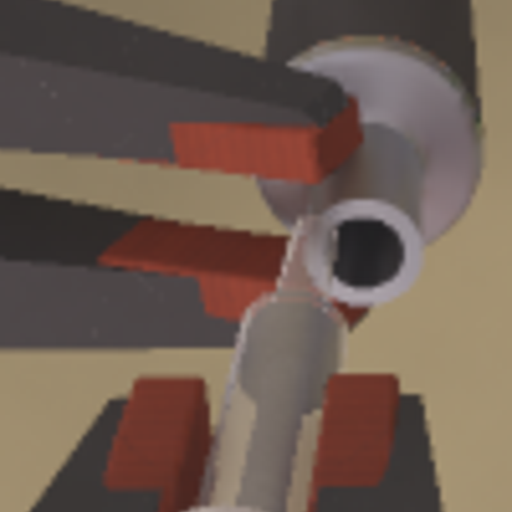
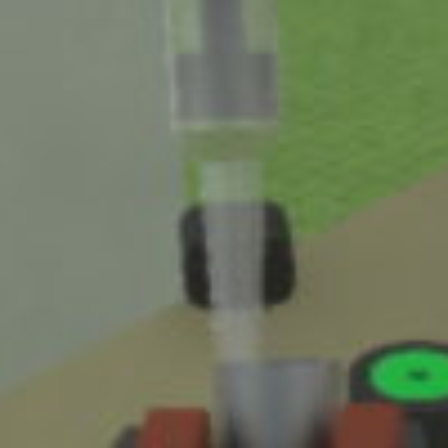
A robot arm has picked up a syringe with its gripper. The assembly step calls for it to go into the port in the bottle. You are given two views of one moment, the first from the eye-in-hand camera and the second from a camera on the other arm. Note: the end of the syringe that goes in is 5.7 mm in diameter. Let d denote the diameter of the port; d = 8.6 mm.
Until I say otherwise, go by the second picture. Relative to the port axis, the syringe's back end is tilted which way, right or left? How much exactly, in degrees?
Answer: 1 degree left
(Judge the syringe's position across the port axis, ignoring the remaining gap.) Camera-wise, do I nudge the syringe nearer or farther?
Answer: farther
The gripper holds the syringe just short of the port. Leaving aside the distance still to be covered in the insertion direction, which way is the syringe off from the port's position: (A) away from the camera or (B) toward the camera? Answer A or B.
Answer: B
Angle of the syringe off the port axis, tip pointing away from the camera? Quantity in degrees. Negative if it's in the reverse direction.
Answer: 3
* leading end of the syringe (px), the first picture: (315, 233)
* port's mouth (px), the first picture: (364, 253)
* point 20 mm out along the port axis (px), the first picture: (360, 347)
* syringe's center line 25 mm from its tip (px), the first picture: (291, 351)
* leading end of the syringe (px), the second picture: (240, 362)
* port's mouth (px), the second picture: (278, 361)
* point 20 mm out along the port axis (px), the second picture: (271, 159)
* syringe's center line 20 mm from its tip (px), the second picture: (229, 153)
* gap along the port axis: 0.2 mm
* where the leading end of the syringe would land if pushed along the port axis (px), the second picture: (240, 365)
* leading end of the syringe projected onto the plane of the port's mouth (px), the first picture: (315, 232)
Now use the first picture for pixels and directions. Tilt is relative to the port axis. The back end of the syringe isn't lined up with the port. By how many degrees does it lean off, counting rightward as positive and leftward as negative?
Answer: -3°
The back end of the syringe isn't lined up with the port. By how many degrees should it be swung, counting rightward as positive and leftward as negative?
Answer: +3°
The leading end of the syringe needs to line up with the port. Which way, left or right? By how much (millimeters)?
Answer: 5.3 mm right
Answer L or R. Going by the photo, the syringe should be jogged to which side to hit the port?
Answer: R
